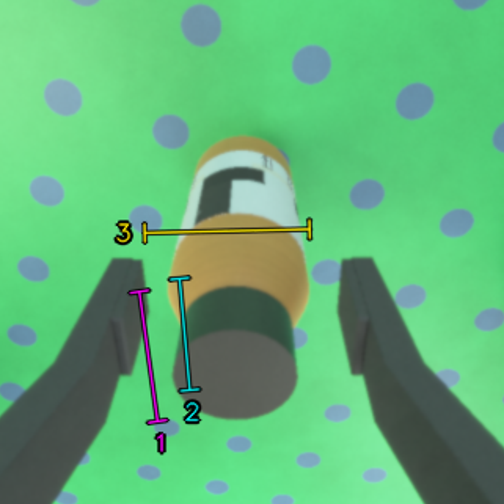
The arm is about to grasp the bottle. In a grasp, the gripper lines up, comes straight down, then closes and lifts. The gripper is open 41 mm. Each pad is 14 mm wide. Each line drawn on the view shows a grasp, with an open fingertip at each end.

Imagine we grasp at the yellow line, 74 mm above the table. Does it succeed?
No.
